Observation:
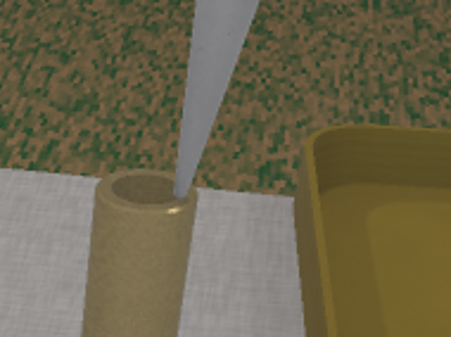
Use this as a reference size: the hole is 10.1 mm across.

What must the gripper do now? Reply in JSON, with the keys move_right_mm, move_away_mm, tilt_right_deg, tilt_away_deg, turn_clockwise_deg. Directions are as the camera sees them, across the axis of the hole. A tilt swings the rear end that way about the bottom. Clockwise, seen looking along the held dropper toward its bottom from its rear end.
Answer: {"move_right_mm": -4.7, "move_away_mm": 1.5, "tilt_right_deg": -4, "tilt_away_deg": 25, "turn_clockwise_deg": 0}
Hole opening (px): (146, 189)
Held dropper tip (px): (180, 193)
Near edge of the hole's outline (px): (144, 204)
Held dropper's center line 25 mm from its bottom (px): (214, 50)
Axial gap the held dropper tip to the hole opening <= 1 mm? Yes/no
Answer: Yes
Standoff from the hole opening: 0.0005 m
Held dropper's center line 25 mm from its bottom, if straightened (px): (206, 2)
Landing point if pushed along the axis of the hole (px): (179, 196)
